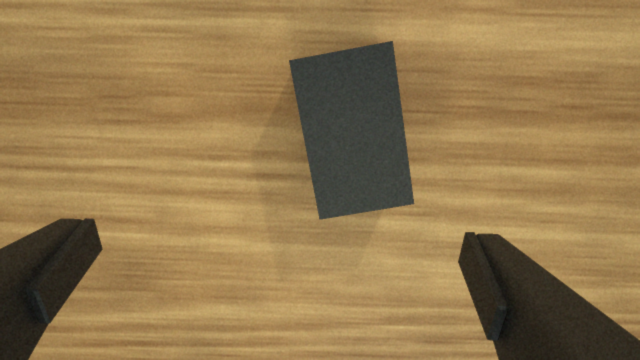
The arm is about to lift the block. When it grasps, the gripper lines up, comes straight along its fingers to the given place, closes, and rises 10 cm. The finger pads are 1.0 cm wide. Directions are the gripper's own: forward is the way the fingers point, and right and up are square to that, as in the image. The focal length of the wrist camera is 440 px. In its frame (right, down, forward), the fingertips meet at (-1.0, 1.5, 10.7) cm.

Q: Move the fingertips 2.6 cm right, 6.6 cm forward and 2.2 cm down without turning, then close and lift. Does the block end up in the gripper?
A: No

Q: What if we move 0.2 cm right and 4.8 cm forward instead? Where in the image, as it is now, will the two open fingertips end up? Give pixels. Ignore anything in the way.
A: (169, 147) and (430, 156)

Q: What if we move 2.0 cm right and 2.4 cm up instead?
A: (167, 148) and (574, 162)

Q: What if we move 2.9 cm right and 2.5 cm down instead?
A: (225, 312) and (549, 324)
